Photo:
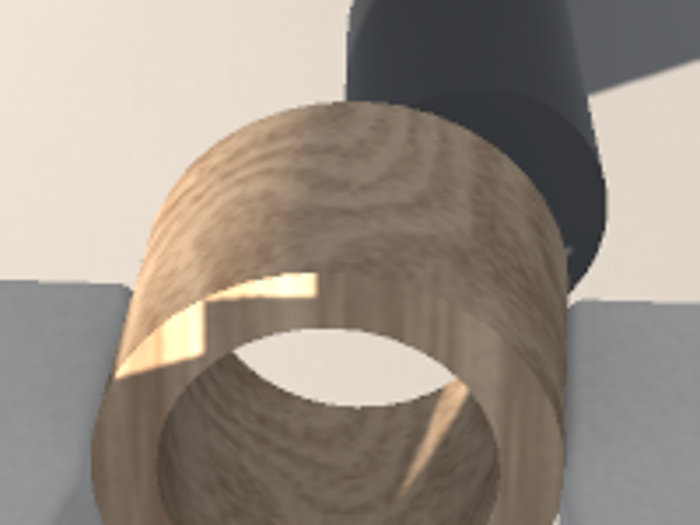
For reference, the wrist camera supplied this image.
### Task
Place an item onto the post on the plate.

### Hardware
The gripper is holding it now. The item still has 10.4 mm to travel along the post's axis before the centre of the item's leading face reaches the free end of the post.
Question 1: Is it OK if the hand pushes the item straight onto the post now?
No. Swing the item's back end 5° right and 8° towards the camera, pivoting on its leading end. Shift the item 6.9 mm right and 1.0 mm away from the camera. Then slide it straight on.
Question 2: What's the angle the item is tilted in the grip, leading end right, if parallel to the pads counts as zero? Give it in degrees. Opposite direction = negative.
0
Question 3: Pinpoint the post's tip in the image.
x=475, y=212
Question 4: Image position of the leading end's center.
x=358, y=281
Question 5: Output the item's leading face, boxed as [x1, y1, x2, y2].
[147, 99, 567, 451]
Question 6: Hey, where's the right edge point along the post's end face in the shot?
x=607, y=204
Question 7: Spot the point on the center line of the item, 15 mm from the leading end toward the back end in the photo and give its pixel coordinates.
x=332, y=451
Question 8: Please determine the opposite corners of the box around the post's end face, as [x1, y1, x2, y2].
[342, 89, 607, 332]
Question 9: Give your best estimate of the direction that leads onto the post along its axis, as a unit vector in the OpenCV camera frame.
[-0.15, -0.25, 0.96]
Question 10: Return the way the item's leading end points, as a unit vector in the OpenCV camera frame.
[-0.06, -0.38, 0.92]
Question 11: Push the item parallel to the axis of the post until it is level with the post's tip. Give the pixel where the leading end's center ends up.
x=359, y=203
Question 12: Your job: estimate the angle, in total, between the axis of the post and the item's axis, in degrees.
9°
